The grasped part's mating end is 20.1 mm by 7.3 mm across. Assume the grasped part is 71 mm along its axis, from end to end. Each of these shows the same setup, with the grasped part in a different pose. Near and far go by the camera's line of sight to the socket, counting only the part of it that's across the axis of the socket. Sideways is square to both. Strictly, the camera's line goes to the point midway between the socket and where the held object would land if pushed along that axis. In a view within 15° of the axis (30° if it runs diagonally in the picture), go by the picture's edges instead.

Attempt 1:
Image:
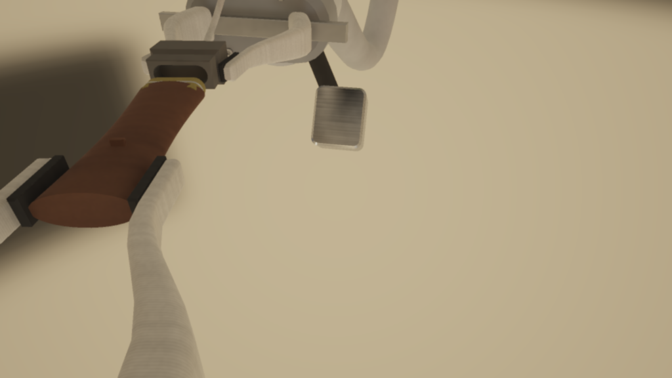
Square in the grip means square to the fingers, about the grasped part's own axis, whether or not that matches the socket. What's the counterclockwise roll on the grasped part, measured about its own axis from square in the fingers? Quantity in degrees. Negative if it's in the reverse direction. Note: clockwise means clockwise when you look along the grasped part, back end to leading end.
0
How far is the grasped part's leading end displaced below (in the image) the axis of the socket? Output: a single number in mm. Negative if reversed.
0.0
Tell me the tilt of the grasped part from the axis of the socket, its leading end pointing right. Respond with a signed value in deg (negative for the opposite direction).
-2
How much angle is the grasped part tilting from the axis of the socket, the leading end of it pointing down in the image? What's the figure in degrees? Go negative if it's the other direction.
0
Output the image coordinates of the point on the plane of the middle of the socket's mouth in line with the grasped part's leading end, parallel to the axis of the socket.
(187, 75)
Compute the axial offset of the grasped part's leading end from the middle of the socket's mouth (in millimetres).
12.6 mm

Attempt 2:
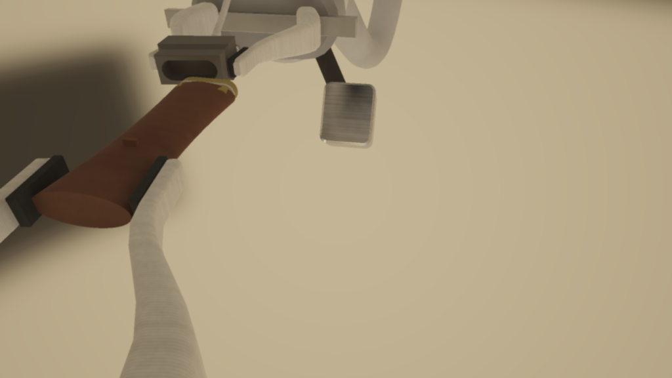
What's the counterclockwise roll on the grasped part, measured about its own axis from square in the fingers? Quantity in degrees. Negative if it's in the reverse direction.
-1
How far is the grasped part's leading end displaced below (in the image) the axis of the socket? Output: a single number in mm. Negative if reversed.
3.0
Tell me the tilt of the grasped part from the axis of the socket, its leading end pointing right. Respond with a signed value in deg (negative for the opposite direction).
8
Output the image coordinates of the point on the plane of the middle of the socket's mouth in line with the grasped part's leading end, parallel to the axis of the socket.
(217, 78)
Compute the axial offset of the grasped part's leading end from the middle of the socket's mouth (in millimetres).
10.0 mm

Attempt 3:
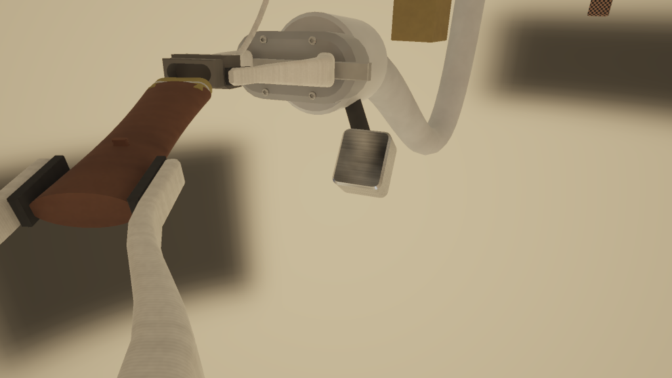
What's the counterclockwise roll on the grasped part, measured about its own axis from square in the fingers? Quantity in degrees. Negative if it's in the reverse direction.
0
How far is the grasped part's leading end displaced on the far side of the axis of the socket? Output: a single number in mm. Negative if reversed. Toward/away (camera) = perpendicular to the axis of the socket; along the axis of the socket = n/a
-13.2
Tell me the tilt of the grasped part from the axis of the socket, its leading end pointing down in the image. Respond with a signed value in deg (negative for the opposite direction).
-17
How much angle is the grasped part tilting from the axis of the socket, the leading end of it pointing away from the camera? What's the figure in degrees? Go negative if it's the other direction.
11
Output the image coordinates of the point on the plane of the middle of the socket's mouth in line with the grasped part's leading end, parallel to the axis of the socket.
(219, 81)
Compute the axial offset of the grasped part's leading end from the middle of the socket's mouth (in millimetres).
26.1 mm

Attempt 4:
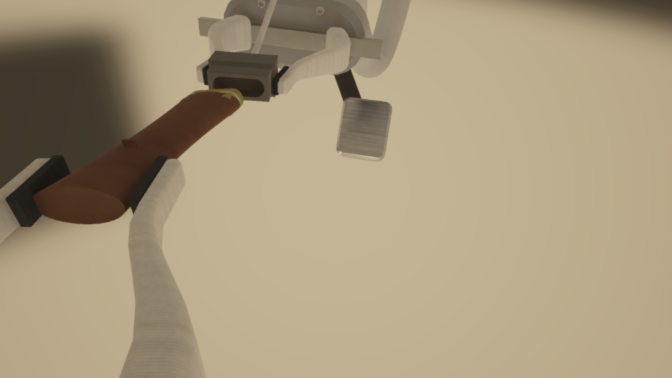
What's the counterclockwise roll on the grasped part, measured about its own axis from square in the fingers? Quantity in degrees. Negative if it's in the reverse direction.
7
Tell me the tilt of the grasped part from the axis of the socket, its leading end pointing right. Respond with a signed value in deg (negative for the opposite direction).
11
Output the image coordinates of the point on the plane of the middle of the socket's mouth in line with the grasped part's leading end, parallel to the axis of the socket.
(227, 82)
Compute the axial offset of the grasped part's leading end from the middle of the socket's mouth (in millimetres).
16.5 mm

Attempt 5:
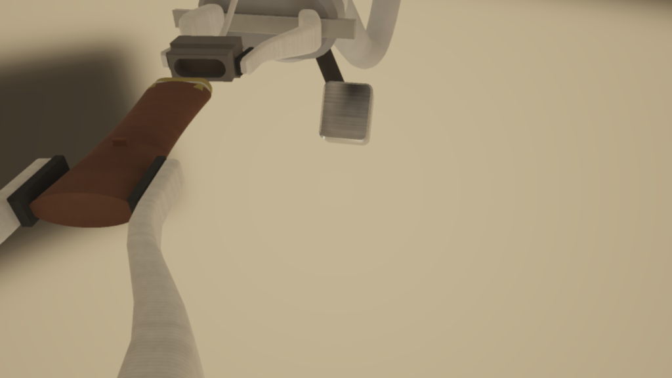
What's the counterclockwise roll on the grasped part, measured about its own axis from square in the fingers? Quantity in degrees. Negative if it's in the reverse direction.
0
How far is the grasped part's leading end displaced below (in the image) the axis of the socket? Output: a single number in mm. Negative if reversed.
0.0
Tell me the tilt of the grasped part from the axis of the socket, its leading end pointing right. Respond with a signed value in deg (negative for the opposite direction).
0
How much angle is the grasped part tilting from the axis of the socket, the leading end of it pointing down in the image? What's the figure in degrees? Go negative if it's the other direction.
0
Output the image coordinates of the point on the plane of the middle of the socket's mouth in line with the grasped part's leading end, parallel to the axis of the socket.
(199, 68)
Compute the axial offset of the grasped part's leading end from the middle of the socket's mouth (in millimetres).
20.9 mm

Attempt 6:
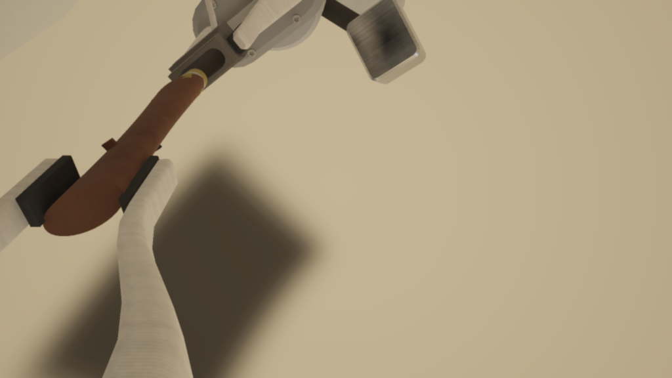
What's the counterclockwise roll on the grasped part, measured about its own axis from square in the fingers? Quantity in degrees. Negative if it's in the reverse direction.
32
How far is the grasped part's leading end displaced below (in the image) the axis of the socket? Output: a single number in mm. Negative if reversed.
3.8
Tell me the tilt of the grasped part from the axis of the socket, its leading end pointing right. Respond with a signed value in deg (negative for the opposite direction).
4
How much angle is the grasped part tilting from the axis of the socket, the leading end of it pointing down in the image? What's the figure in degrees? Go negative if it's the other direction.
-3
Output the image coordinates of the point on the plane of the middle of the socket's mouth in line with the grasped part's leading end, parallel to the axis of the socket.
(189, 80)
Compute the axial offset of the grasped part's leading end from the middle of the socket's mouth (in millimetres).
8.4 mm

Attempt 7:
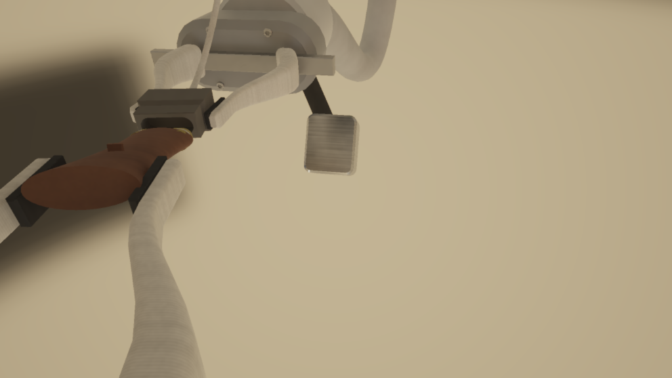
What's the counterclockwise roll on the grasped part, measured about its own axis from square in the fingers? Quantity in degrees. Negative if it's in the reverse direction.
1
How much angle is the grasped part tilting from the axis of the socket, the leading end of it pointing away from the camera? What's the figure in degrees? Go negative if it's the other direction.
20
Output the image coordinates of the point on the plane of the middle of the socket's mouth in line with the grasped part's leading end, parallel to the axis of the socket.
(173, 126)
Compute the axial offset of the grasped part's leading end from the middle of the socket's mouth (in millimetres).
9.8 mm

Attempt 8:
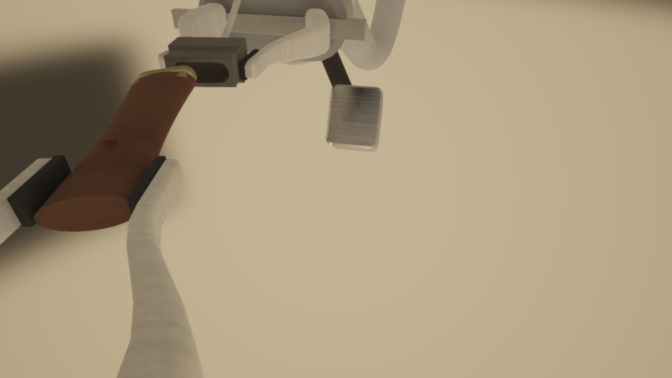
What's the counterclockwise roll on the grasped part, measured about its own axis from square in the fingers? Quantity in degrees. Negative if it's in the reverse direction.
8
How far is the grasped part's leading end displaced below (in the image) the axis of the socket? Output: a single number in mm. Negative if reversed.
-0.7
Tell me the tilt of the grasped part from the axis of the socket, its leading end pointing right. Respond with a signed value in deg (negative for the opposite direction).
-4
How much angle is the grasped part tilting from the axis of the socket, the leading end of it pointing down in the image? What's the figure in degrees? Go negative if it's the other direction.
-4
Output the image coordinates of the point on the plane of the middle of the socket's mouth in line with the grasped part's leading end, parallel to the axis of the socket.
(174, 71)
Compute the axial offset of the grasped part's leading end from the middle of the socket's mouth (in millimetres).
7.0 mm
